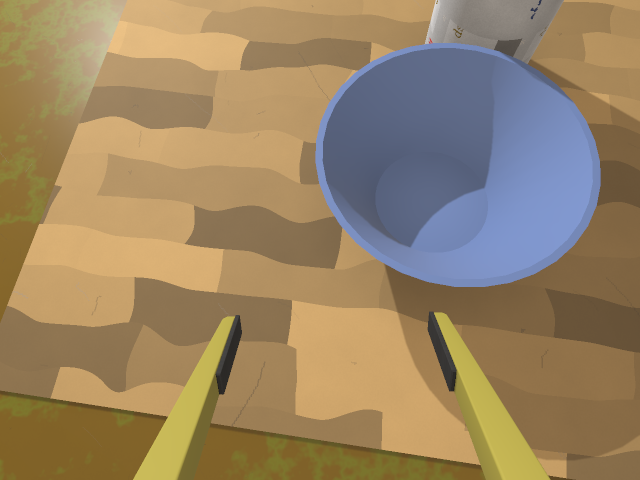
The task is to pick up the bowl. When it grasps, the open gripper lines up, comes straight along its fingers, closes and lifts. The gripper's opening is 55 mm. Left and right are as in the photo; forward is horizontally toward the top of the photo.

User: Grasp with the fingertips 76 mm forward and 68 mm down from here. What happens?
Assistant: It swings in the fingers, since they grip too far from its center of mass.
